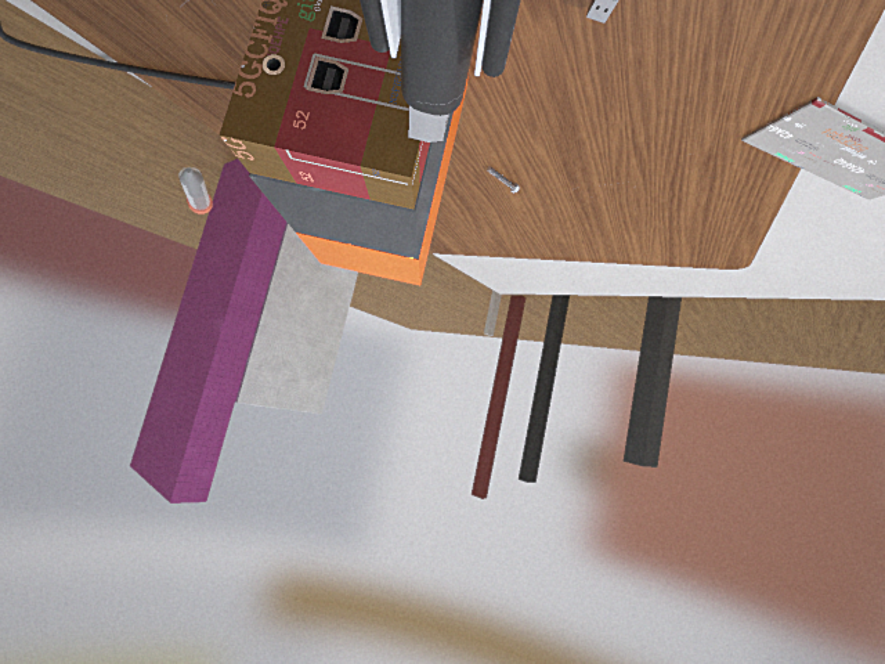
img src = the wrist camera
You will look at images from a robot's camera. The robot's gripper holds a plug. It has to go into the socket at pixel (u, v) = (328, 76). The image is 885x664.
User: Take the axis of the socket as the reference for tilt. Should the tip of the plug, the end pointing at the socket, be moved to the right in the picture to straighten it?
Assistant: Yes
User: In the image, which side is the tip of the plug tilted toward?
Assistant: Left
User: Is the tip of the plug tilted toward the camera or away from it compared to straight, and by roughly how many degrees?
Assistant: Away from the camera, 2°
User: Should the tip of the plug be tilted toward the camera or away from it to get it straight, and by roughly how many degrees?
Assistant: Toward the camera, 2°
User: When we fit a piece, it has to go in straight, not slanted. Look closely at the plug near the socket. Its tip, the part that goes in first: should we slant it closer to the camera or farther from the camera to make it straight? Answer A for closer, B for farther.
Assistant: A
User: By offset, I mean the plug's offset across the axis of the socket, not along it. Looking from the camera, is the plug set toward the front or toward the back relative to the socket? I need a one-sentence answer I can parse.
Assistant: It is set toward the front.
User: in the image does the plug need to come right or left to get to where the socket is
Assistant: left
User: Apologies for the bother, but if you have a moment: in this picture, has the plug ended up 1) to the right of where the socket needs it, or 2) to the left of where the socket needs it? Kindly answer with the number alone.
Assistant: 1
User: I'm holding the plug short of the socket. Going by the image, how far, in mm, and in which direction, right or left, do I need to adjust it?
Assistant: 22 mm, left
